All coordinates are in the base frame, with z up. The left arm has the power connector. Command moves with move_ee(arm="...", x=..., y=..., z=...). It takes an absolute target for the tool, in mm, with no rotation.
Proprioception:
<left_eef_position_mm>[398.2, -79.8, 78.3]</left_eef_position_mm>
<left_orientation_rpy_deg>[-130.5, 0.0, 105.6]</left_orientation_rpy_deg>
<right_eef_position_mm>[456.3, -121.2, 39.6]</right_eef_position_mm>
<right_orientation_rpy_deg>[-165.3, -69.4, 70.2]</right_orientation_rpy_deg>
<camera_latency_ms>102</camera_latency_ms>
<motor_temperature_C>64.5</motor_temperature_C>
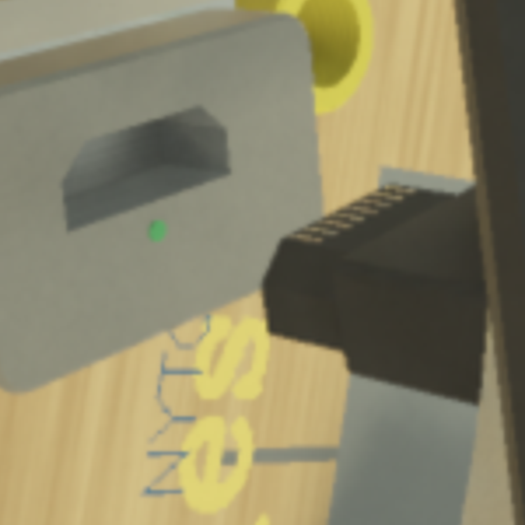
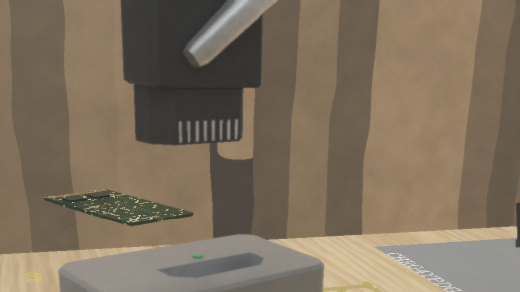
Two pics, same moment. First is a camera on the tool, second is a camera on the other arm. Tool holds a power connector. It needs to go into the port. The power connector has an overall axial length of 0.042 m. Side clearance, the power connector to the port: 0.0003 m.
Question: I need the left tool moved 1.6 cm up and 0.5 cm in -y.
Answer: move_ee(arm="left", x=398.2, y=-84.8, z=94.3)
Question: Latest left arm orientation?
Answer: [-130.5, 0.0, 105.6]
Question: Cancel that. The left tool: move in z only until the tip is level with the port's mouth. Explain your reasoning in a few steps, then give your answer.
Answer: Now at [398.2, -79.8, 78.3]
Move by [0.0, 0.0, -22.7]
x: 398.2 + 0.0 = 398.2
y: -79.8 + 0.0 = -79.8
z: 78.3 - 22.7 = 55.6
Final answer: move_ee(arm="left", x=398.2, y=-79.8, z=55.6)
